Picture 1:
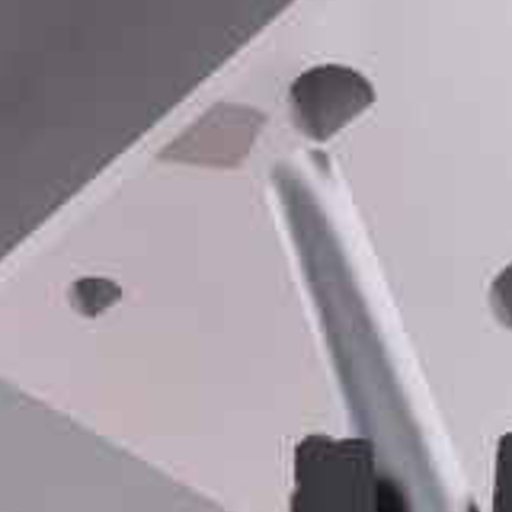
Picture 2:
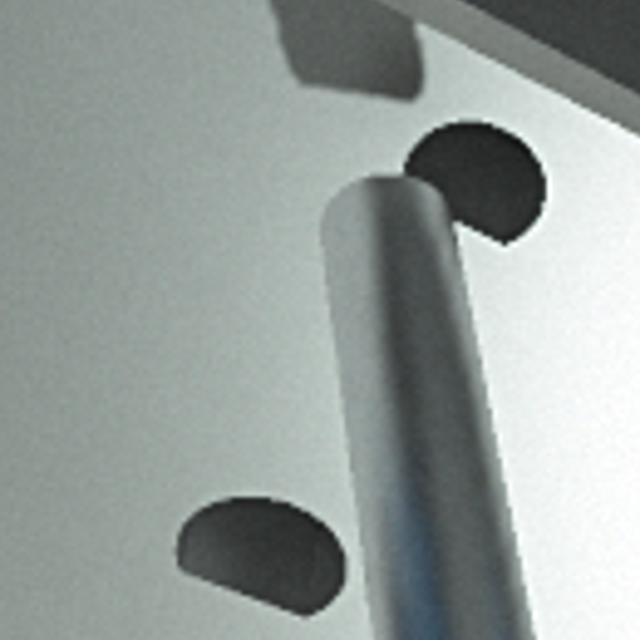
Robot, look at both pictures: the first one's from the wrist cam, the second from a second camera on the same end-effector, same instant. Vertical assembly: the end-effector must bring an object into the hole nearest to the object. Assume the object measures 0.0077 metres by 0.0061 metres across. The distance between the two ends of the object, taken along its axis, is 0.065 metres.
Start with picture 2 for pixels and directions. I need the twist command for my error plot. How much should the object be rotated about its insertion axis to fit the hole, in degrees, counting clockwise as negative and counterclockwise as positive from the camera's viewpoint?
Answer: -27.8°
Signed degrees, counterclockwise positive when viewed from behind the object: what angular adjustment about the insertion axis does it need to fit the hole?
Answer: -27.8
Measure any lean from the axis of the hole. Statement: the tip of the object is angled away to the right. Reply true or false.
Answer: false
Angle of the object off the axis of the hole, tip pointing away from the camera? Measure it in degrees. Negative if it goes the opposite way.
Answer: -3.5
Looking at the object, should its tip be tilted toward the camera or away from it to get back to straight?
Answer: away
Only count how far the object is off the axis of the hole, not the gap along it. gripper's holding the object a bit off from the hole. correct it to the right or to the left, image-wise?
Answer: to the right
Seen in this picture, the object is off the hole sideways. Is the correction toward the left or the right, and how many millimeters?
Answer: Toward the right, 4.7 mm
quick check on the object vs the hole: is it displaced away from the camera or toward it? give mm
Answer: toward the camera, 0.8 mm
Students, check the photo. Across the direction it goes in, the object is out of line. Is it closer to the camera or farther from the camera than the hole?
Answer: Closer
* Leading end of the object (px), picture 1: (305, 186)
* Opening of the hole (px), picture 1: (330, 104)
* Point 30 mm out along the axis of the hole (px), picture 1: (355, 323)
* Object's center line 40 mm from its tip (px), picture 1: (406, 455)
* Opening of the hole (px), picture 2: (474, 187)
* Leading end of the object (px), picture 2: (387, 230)
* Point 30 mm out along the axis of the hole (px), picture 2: (444, 512)
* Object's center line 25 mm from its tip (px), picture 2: (439, 547)
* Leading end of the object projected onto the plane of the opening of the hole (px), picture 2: (397, 161)
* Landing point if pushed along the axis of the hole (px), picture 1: (301, 137)
